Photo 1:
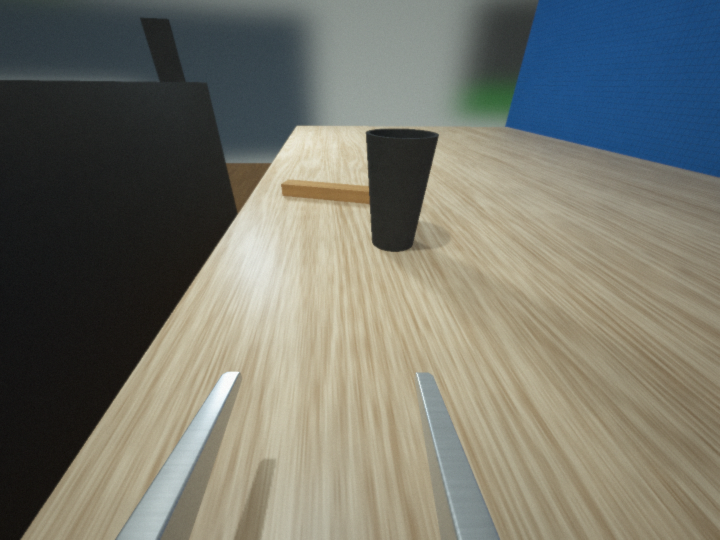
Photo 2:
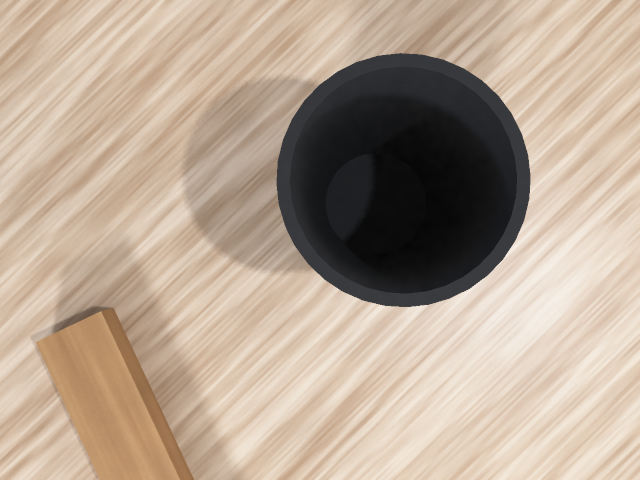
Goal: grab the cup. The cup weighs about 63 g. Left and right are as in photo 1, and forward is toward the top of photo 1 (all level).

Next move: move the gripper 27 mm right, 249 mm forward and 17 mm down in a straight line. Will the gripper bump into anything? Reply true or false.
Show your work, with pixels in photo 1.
Path of the gripper's tip: (328, 375) to (372, 199)
Height above the table: 52 mm to 36 mm
After 188 mm, a finger hits the cup at (403, 215).
Answer: true
